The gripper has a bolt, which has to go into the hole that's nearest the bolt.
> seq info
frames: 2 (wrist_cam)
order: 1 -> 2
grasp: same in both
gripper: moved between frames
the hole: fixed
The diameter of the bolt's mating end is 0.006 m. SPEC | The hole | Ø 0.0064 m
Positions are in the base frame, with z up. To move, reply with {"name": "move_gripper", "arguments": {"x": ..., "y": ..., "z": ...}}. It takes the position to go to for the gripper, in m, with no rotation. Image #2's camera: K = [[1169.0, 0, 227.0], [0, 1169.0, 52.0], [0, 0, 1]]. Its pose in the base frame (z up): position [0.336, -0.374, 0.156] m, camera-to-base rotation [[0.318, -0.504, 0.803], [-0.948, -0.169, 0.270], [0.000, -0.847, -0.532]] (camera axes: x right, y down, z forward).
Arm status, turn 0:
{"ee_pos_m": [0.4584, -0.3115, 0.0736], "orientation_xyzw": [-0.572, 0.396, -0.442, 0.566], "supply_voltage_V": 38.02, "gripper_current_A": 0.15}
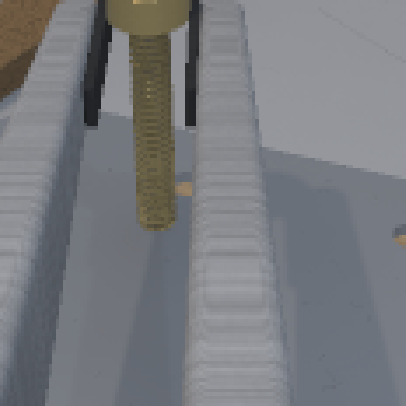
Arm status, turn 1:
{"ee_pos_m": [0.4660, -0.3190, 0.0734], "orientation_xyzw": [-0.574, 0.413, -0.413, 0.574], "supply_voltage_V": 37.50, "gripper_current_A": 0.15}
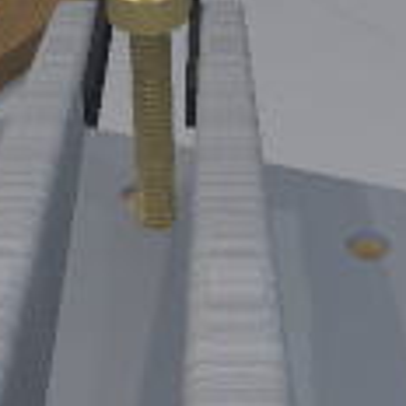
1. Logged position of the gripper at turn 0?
[0.4584, -0.3115, 0.0736]
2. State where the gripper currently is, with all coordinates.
[0.4660, -0.3190, 0.0734]
